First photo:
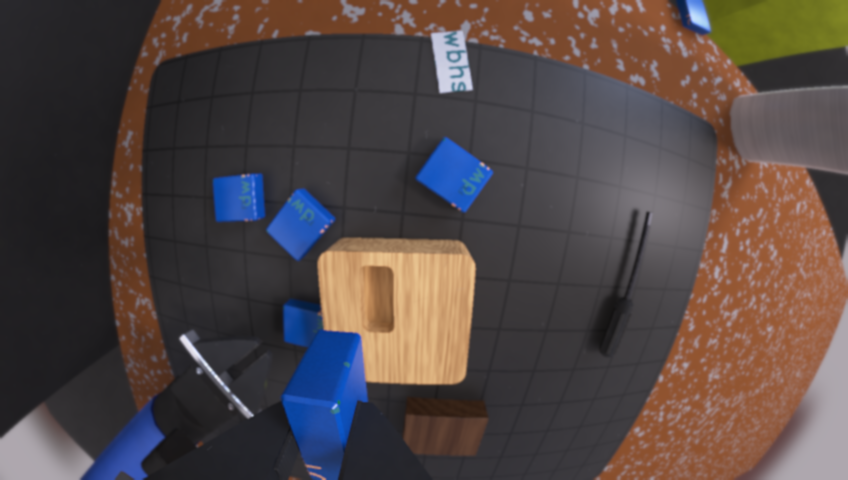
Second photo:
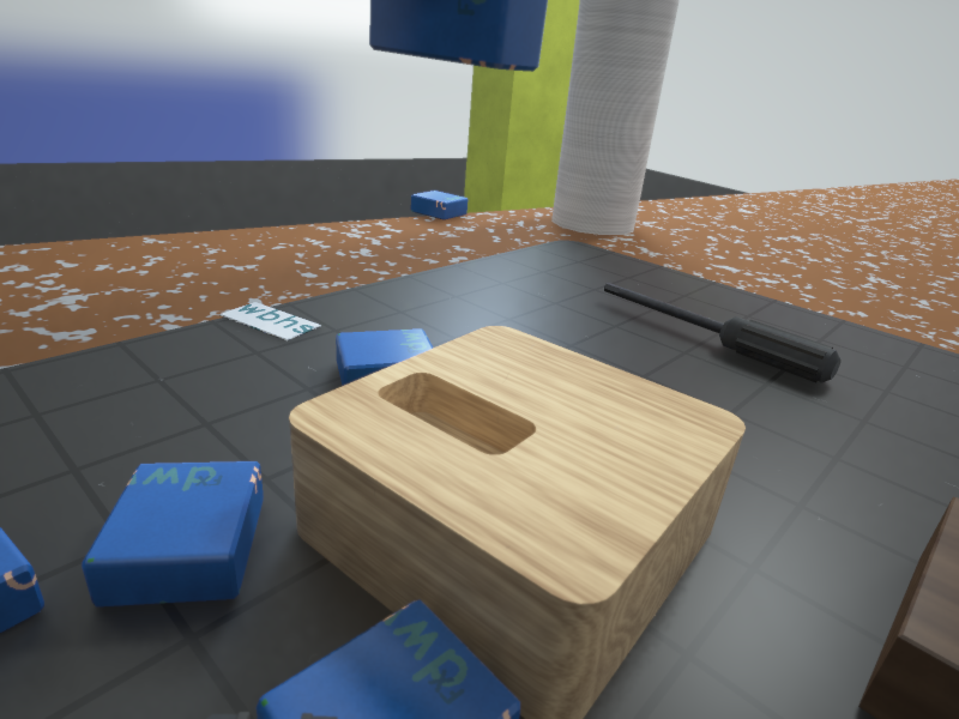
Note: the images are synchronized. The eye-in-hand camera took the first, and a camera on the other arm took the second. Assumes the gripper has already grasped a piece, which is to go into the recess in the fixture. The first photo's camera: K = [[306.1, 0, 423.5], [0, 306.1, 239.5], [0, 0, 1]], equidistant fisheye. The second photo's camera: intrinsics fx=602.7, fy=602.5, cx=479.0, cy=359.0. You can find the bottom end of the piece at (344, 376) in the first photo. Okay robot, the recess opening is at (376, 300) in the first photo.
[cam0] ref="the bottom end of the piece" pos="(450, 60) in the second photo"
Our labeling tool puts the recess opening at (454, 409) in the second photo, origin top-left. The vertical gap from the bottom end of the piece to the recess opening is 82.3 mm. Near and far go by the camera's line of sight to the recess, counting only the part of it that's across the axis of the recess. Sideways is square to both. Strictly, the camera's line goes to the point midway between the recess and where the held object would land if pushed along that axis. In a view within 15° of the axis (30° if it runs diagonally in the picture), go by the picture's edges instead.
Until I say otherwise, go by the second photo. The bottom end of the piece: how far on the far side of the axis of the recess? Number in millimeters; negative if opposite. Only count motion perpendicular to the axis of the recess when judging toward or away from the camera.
6.0

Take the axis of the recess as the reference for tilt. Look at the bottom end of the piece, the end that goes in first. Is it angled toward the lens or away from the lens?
away

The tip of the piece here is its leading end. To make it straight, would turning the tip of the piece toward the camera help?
Yes

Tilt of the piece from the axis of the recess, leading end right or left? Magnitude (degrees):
Left, 2°

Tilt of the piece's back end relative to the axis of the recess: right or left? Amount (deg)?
Right, 2°

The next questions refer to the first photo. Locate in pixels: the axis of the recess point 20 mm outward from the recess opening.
(371, 316)

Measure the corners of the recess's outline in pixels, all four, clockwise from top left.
(358, 265), (393, 266), (394, 333), (362, 331)

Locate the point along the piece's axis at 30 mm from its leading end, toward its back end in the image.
(321, 445)

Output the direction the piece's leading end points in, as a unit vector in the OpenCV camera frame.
[0.00, -0.26, 0.97]

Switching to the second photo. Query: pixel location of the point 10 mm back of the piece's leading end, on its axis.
(454, 6)

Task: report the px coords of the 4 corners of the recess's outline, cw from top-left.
(370, 392), (422, 369), (543, 427), (495, 460)

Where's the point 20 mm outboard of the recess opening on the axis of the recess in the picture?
(459, 340)

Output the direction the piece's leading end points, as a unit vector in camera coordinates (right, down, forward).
[-0.11, 0.88, 0.47]

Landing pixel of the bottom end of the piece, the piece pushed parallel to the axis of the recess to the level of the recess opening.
(432, 396)

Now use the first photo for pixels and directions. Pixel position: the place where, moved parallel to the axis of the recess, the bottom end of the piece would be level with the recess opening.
(377, 287)

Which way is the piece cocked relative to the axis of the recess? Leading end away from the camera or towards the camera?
Towards
